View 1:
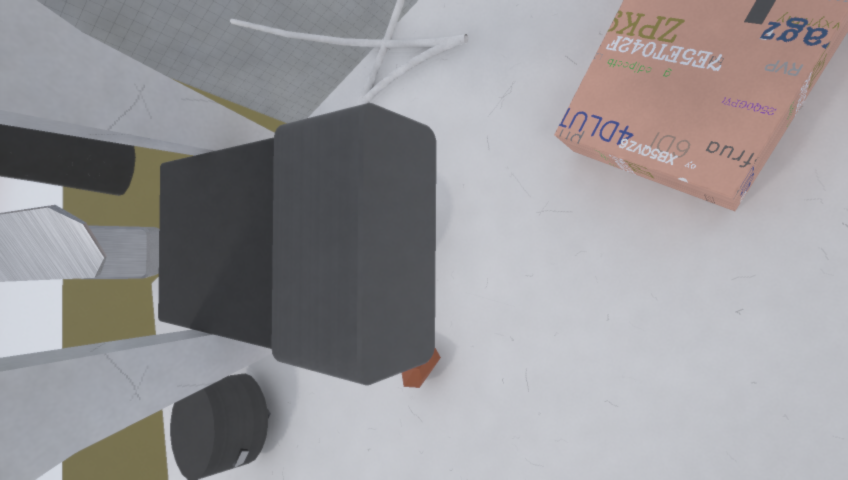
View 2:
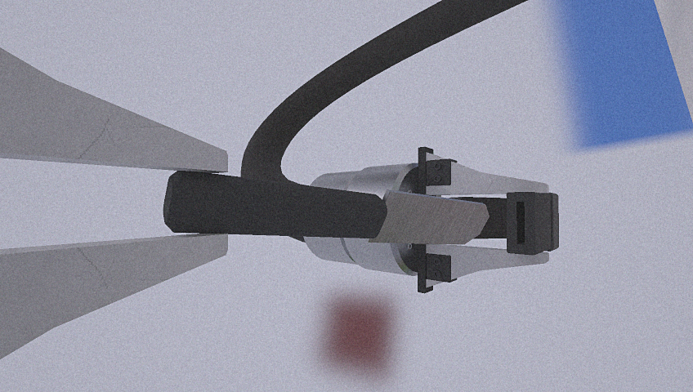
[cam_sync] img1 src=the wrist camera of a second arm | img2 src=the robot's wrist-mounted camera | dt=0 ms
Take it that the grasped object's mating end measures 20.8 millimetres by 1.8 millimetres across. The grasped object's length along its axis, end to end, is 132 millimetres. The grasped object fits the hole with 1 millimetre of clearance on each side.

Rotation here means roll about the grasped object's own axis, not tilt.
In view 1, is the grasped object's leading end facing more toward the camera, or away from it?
toward

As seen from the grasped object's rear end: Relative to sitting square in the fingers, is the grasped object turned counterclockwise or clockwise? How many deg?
clockwise, 28.9°

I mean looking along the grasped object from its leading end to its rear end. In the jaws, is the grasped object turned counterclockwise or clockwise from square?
counterclockwise

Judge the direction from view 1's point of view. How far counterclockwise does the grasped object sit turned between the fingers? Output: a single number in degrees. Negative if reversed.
28.9
